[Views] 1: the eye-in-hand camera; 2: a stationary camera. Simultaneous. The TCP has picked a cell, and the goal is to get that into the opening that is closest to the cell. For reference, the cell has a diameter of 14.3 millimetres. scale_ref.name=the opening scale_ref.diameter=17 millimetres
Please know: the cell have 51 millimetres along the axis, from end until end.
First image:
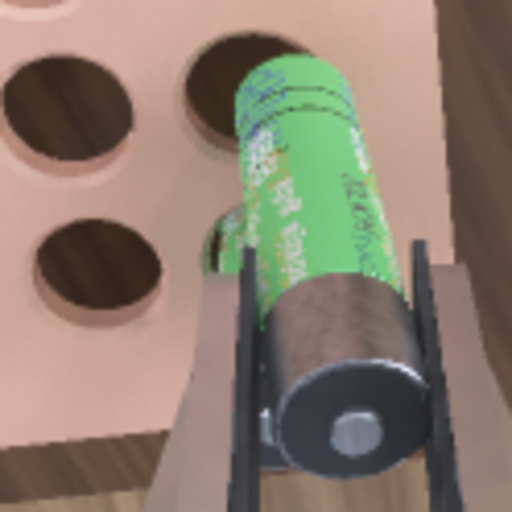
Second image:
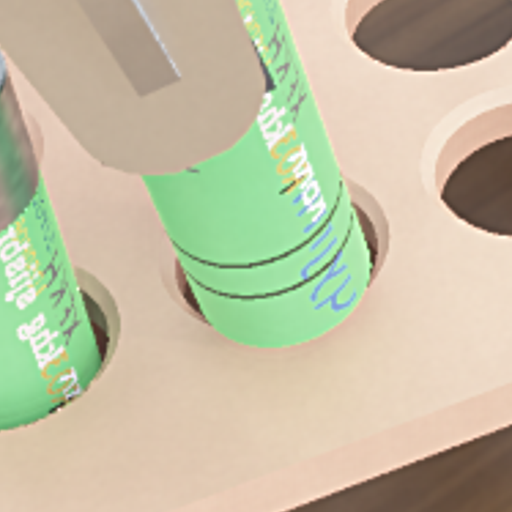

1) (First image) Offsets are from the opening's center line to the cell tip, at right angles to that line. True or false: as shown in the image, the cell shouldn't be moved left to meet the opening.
False
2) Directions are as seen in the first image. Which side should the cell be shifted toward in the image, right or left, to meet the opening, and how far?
Left, 4.9 mm
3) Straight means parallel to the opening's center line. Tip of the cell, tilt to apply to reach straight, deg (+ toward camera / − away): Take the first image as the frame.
-6°
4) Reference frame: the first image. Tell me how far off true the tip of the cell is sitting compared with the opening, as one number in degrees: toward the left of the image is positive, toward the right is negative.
5°
